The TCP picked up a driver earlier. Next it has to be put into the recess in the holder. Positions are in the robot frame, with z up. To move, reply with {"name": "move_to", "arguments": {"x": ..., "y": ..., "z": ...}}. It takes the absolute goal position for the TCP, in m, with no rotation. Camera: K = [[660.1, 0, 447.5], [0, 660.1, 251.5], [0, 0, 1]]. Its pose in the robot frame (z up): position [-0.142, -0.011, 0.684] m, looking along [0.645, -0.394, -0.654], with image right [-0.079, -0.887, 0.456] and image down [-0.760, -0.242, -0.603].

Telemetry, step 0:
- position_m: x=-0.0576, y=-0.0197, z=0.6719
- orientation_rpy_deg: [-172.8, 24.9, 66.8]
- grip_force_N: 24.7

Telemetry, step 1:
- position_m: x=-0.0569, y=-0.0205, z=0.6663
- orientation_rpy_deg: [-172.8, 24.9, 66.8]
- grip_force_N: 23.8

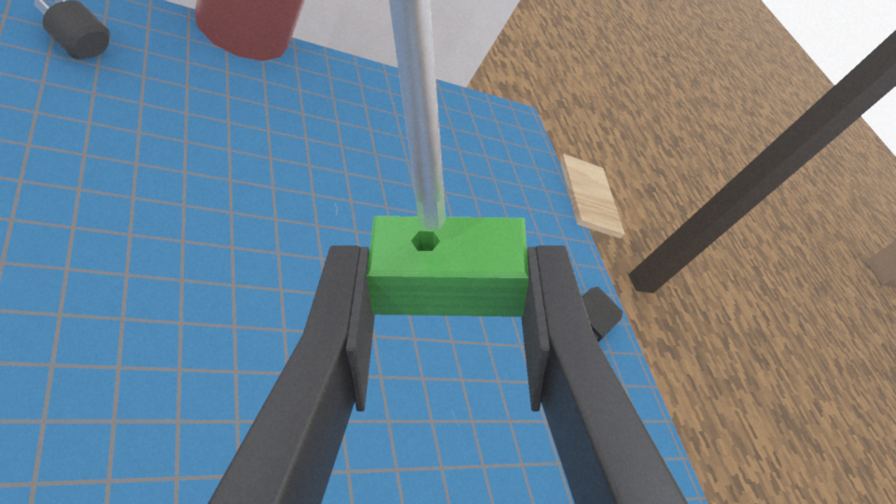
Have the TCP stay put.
{"name": "move_to", "arguments": {"x": -0.0569, "y": -0.0205, "z": 0.6663}}
